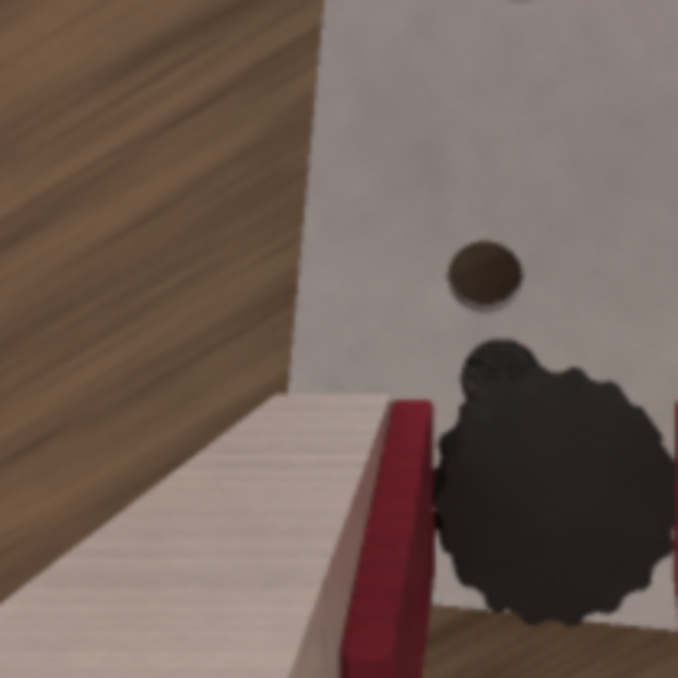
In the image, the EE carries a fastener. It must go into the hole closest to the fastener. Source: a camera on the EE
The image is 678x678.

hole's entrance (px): (485,277)
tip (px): (500,376)
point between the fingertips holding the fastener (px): (554,486)
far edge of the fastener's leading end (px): (497,415)
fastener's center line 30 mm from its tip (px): (553,493)
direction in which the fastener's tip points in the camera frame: [-0.13, -0.13, 0.98]
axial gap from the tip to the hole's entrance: 0.0233 m
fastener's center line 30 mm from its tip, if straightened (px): (487,560)
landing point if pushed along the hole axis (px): (506,275)
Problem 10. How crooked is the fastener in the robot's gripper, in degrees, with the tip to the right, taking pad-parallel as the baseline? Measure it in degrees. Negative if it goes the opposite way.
-7.5
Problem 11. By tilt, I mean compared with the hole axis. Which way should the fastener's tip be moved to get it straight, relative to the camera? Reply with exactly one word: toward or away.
toward
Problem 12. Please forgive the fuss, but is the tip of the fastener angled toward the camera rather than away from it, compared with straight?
No
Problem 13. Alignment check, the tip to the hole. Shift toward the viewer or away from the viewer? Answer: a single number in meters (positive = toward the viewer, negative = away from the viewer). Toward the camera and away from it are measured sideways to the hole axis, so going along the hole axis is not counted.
-0.0003
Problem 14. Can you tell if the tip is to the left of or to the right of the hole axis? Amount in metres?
right, 0.0018 m
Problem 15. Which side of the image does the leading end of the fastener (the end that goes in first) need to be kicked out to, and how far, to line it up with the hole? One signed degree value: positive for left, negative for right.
-6.8°
